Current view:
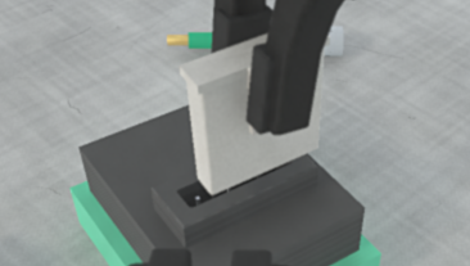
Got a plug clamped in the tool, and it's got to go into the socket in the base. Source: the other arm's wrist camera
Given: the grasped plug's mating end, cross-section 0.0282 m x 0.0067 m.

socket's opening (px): [236, 176]
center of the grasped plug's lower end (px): [259, 162]
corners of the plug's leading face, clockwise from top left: [196, 177], [303, 131], [319, 148], [211, 196]
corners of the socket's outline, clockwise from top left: [175, 190], [277, 146], [293, 162], [190, 208]
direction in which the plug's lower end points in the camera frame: [-0.03, 0.63, 0.78]
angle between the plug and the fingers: 9°
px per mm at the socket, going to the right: 4.3
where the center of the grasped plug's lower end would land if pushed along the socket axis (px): [259, 187]
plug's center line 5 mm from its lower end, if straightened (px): [259, 145]
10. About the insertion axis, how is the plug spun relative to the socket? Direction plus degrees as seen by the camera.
CW 2°
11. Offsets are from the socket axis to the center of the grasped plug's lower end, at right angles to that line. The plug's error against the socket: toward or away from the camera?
Toward
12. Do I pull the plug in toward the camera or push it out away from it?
Push it out away from the camera, 4.2 mm.
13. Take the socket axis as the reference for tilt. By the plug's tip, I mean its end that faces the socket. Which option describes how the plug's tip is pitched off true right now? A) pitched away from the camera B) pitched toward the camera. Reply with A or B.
A
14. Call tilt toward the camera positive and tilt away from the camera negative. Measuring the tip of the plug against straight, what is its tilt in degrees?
-2°
